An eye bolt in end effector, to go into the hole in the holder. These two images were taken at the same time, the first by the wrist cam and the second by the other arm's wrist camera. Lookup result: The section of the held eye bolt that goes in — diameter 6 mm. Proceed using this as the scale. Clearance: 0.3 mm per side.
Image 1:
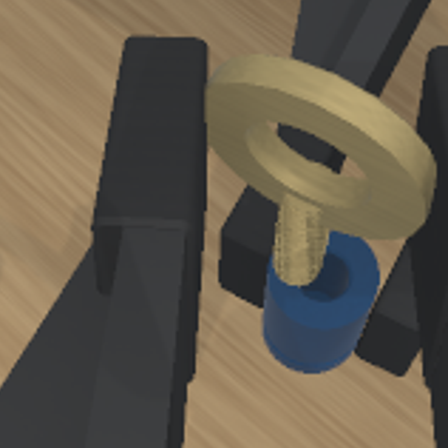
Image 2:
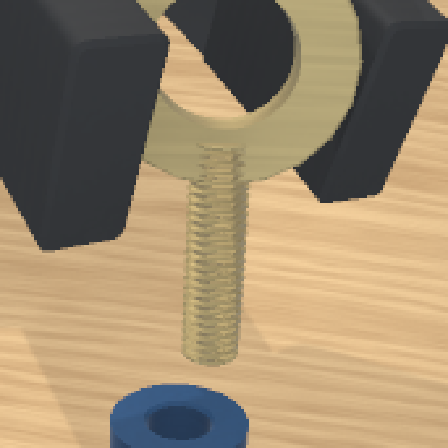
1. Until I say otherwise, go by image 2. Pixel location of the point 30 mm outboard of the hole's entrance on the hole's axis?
[190, 139]
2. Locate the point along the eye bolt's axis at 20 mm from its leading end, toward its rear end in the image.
[219, 166]
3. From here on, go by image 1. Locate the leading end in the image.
[297, 263]
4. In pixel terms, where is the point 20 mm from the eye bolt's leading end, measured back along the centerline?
[308, 197]
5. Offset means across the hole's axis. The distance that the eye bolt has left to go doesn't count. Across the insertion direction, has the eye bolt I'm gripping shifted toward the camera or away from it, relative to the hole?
It has shifted toward the camera.
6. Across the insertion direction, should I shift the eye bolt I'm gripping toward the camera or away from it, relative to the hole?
I should shift it away from the camera.
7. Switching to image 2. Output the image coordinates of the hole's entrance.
[179, 419]
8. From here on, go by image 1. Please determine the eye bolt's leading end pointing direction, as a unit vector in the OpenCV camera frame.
[0.01, 0.52, 0.85]
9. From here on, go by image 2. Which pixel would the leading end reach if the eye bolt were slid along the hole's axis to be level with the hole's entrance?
[206, 407]
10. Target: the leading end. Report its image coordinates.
[209, 352]
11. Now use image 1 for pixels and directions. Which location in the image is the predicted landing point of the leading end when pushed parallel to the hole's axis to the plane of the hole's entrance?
[293, 281]
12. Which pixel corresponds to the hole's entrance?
[323, 275]
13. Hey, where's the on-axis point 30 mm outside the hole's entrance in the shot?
[347, 176]
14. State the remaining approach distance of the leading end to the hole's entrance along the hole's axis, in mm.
6.6 mm
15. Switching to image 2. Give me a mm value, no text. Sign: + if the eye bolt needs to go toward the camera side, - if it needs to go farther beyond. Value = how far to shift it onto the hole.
2.8
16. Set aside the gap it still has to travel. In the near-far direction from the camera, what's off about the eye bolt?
It's too far from the camera.
